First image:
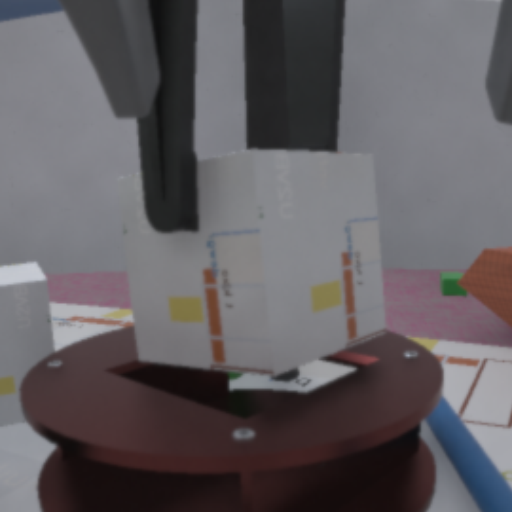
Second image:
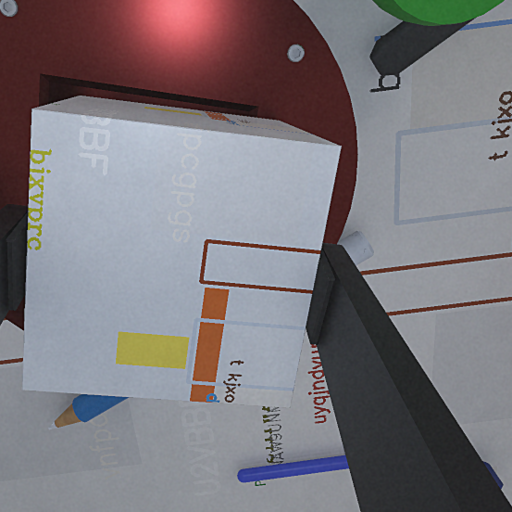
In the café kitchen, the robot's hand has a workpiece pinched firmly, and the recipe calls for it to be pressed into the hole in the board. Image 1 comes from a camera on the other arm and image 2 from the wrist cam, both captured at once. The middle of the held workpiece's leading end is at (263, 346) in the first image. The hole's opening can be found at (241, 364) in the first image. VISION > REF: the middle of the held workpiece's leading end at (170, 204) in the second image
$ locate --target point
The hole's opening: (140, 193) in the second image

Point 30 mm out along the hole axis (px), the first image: (237, 259)
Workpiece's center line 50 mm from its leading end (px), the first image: (246, 173)
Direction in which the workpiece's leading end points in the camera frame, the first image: [0.09, 0.97, 0.22]
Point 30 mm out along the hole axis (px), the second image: (131, 236)
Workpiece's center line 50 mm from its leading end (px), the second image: (174, 268)
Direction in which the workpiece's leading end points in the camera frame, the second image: [-0.07, -0.29, 0.96]
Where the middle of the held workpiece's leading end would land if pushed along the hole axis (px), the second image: (170, 200)
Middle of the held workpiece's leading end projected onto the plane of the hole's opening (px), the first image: (263, 357)
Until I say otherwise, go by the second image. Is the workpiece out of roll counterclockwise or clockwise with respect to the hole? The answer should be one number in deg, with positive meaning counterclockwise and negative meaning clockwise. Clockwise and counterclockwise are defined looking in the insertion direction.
1
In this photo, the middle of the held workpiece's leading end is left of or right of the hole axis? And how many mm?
Right, 9 mm
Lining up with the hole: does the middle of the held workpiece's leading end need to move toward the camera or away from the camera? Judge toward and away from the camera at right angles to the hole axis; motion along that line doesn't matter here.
Toward
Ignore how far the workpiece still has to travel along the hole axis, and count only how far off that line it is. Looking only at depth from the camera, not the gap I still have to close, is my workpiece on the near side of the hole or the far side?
It's on the far side.
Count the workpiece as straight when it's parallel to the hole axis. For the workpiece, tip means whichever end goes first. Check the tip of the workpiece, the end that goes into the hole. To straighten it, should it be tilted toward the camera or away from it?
Toward the camera
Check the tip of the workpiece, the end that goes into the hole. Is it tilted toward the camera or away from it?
Away from it
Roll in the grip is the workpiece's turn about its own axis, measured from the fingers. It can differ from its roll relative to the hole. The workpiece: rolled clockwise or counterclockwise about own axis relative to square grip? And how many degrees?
0°
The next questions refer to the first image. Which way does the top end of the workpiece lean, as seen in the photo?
Left
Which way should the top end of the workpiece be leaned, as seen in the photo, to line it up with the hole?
Right
